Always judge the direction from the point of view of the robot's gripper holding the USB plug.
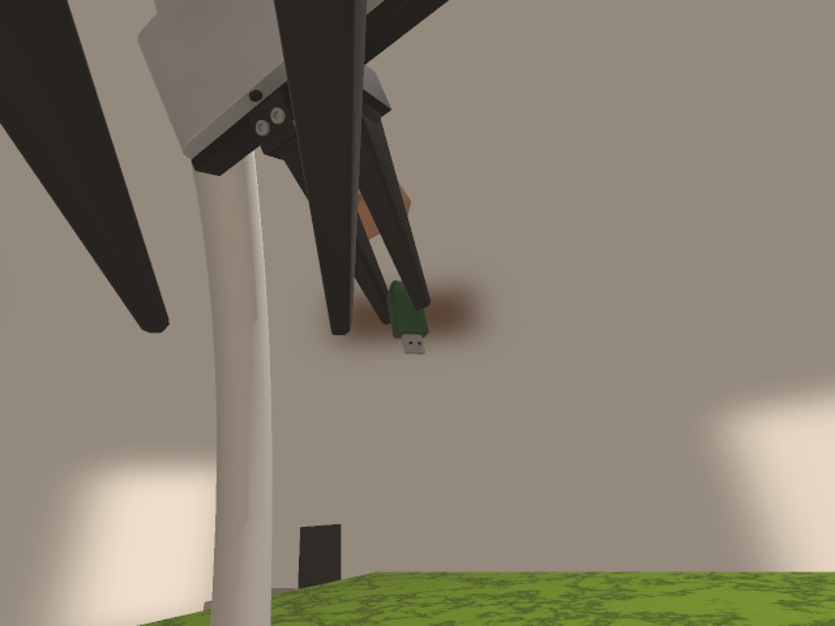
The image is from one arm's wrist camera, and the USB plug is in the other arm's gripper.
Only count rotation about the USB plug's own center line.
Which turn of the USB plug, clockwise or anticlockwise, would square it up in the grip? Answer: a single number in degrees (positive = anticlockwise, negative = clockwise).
30
